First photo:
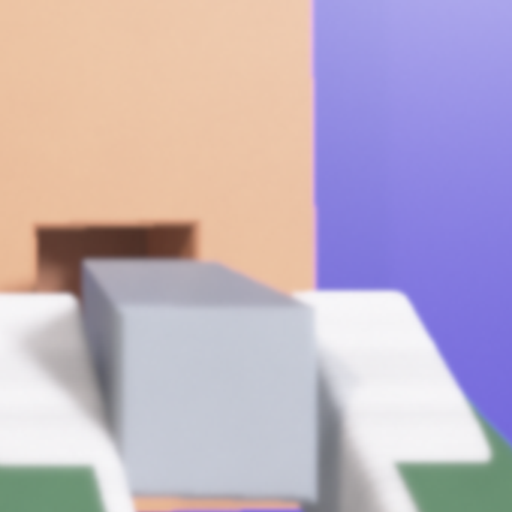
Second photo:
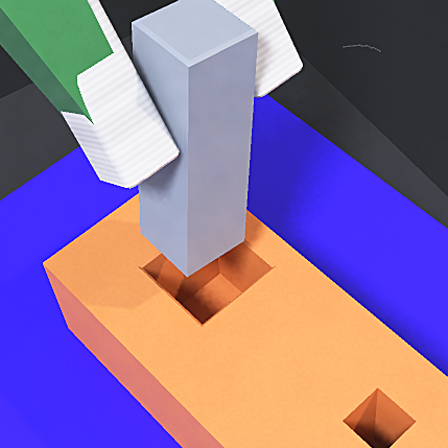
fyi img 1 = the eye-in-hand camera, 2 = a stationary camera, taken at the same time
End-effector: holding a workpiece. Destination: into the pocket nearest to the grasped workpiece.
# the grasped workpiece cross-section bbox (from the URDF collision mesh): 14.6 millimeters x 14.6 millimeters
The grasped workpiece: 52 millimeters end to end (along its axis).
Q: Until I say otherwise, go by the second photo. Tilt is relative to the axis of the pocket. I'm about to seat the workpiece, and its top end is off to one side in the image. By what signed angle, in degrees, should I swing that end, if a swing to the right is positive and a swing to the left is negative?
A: -7°

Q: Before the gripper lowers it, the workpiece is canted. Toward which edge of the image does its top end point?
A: Right

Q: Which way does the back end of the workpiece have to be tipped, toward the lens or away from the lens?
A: Toward the lens

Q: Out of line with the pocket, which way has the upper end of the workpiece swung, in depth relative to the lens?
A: Away from the lens

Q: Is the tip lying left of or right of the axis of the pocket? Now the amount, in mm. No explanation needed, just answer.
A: left, 1.9 mm
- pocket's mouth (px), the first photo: (116, 305)
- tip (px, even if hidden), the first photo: (149, 324)
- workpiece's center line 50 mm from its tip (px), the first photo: (211, 399)
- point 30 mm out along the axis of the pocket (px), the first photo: (187, 333)
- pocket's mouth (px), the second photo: (206, 266)
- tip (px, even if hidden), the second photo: (192, 238)
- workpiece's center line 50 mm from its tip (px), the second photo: (194, 36)
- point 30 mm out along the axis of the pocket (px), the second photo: (190, 174)
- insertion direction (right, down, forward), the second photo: [0.05, 0.62, 0.78]
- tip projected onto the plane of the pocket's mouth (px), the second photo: (197, 266)
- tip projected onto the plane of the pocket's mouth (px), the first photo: (128, 316)
